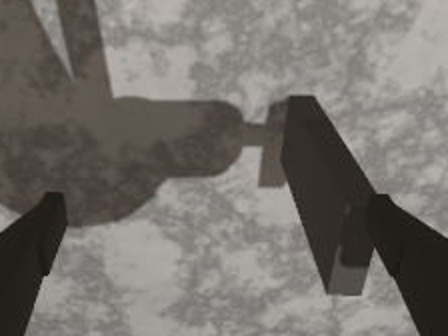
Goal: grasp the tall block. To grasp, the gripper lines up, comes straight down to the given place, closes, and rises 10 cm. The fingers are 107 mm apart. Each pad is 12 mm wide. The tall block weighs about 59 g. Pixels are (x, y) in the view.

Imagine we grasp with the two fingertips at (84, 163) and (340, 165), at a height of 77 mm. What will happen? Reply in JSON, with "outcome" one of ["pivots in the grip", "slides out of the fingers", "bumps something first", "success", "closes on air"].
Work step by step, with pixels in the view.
Way in: a finger hits the tall block at (363, 222).
Answer: {"outcome": "bumps something first"}
